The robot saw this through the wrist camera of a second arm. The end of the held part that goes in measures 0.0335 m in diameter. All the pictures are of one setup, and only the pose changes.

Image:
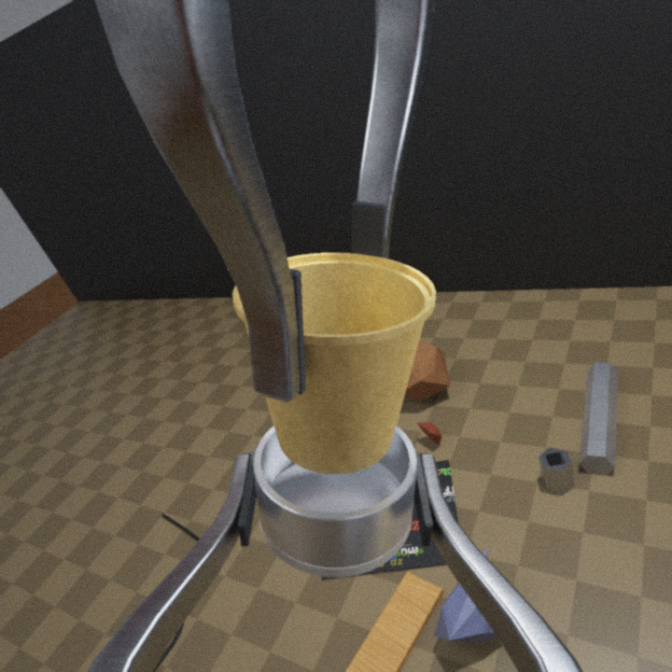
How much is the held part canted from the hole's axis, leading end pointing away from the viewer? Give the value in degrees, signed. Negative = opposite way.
0

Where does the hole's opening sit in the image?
(335, 454)

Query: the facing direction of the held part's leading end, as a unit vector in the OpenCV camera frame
[0.00, 0.87, 0.50]

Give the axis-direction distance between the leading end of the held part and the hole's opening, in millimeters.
8.3 mm

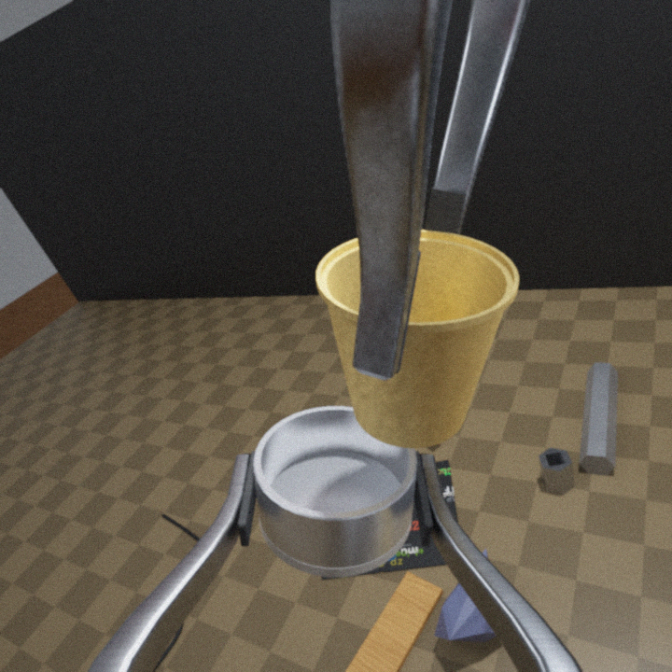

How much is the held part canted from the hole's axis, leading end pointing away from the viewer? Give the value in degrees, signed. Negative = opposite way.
6

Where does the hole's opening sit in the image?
(335, 454)

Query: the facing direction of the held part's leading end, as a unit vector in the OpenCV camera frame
[0.05, 0.81, 0.58]

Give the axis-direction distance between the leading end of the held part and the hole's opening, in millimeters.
11.8 mm

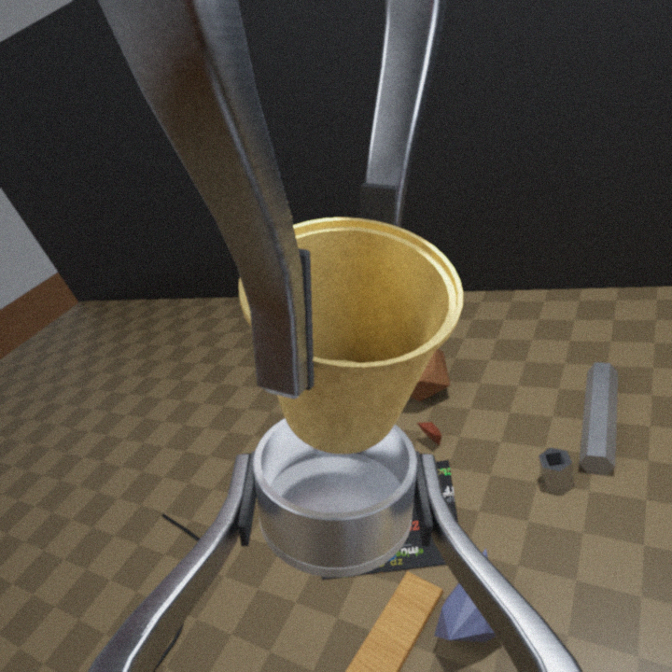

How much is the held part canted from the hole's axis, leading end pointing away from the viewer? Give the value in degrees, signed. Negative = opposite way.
17

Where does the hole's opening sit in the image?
(335, 454)

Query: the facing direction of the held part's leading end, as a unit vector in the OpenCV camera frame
[-0.05, 0.68, 0.74]

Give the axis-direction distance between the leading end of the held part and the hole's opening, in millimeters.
16.9 mm

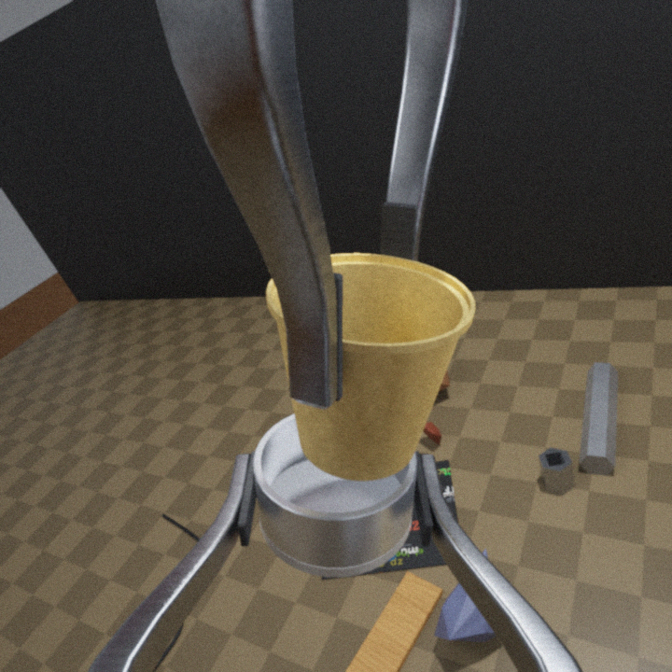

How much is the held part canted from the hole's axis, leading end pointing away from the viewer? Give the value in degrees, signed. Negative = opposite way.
1

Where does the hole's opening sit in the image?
(335, 454)

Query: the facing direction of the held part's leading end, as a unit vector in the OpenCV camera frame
[-0.05, 0.86, 0.52]

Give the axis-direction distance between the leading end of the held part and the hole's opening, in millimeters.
9.0 mm

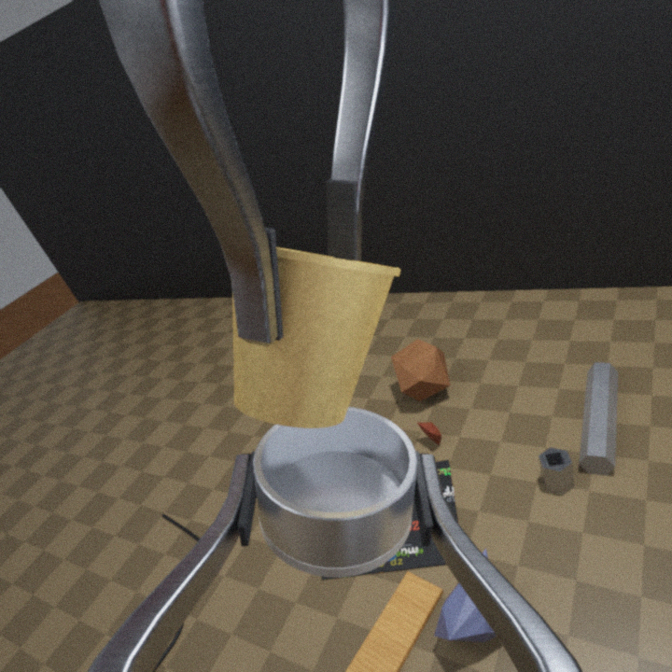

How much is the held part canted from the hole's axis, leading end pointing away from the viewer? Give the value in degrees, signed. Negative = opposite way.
-20

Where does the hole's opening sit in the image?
(335, 454)

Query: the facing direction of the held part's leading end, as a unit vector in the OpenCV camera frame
[-0.17, 0.97, 0.16]

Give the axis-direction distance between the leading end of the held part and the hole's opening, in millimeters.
12.1 mm

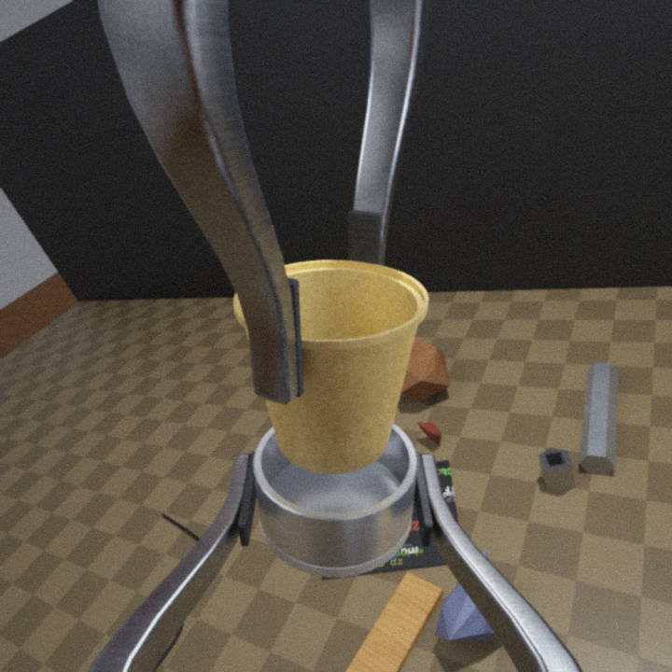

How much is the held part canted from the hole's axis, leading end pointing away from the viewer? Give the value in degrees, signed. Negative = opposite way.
0

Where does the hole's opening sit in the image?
(335, 454)

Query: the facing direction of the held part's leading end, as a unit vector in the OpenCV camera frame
[0.01, 0.87, 0.49]

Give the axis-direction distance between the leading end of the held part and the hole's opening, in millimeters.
4.8 mm

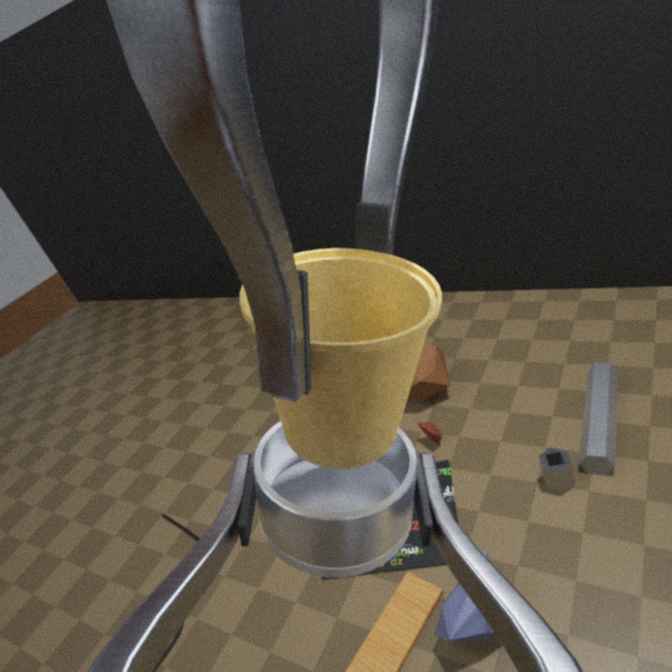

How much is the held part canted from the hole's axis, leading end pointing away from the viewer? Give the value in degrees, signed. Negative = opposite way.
4

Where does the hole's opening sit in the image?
(335, 454)

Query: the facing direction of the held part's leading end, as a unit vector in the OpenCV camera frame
[0.01, 0.83, 0.56]

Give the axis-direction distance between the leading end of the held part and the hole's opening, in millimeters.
7.9 mm
